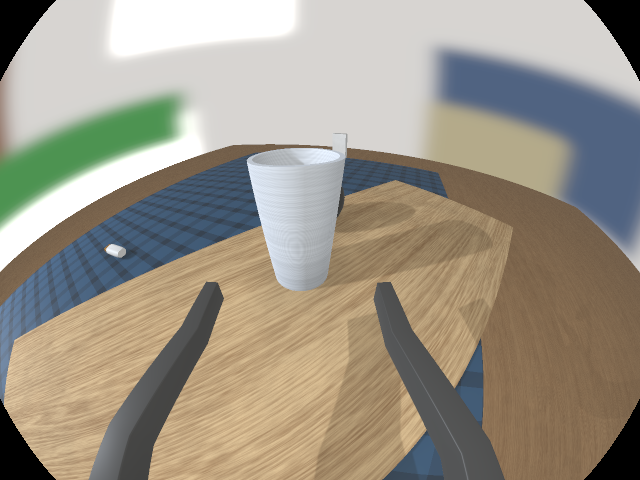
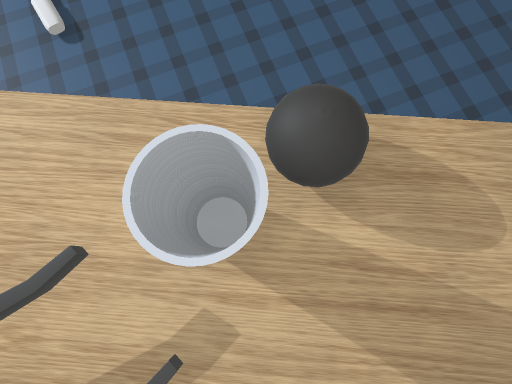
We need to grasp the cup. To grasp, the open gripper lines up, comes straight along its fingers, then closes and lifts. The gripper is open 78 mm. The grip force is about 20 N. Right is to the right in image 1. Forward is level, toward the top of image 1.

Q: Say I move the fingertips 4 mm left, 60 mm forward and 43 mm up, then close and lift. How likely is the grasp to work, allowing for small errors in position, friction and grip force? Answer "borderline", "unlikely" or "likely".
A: likely

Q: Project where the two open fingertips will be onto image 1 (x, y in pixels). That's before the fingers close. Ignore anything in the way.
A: (235, 173) and (358, 170)

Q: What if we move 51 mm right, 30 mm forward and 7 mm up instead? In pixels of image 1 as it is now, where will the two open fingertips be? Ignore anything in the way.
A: (320, 246) and (442, 244)

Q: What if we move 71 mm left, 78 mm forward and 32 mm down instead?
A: (191, 251) and (268, 251)

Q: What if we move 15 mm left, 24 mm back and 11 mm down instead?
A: (188, 336) and (347, 345)

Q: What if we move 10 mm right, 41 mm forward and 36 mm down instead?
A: (265, 286) and (370, 285)
